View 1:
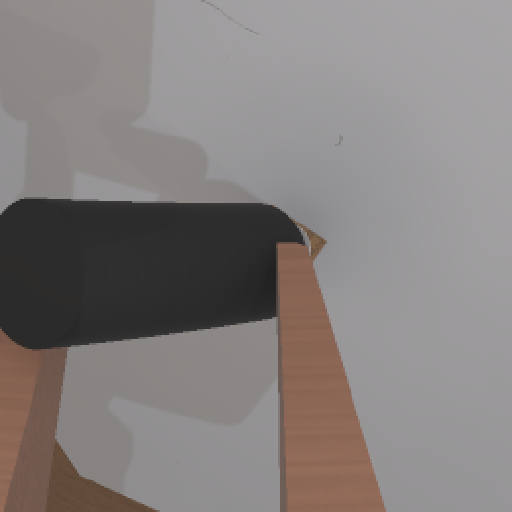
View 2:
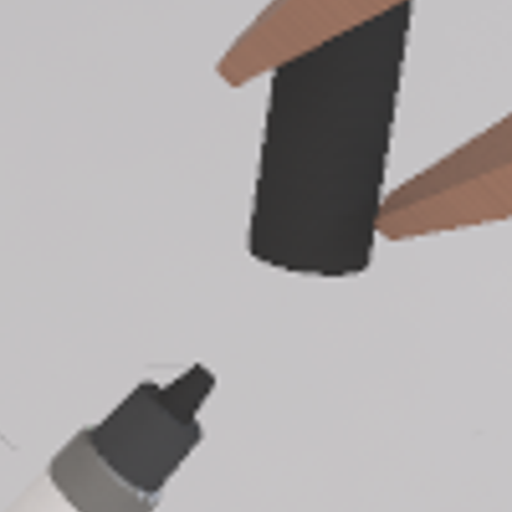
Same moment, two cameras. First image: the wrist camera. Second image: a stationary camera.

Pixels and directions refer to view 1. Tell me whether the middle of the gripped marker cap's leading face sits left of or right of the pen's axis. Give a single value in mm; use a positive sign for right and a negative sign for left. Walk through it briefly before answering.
Leading end at (259, 261), pen at (265, 272)
Gap along the axis ≈ 22.5 mm
Pushed straight on, it lands at (265, 254)
Its miss has a component of 0.2 px left
Scale that way ≈ 5.68 px/mm
Offset = 0.2 / 5.68 = 0.0 mm
=> 0.0

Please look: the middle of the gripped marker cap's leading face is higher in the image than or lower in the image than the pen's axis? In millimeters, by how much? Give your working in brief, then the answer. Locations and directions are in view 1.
Leading end at (259, 261), pen at (265, 272)
Gap along the axis ≈ 22.5 mm
Pushed straight on, it lands at (265, 254)
Its miss has a component of 18.1 px up in the image
Scale that way ≈ 5.57 px/mm
Offset = 18.1 / 5.57 = 3.2 mm
=> higher, 3.2 mm

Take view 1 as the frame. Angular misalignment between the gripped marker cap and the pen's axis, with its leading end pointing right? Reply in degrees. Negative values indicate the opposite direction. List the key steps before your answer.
Leading end at (259, 261)
30 mm back along its center line: (119, 270)
If it were straight, that would be at (246, 275)
The difference has a component of 132.6 px left
At about 7.99 px/mm, that's 132.6 / 7.99 = 16.6 mm
Its back end leans asin(16.6 / 30) = 34° that way, so its leading end points right
=> 34
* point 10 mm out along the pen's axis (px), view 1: (263, 276)
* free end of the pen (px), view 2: (206, 373)
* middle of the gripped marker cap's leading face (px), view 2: (308, 256)
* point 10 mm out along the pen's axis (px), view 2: (251, 324)
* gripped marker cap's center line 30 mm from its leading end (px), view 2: (339, 57)
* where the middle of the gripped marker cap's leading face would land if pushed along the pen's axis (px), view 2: (205, 366)

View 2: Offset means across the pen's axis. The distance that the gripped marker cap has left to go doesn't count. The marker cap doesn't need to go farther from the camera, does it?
No, it doesn't.
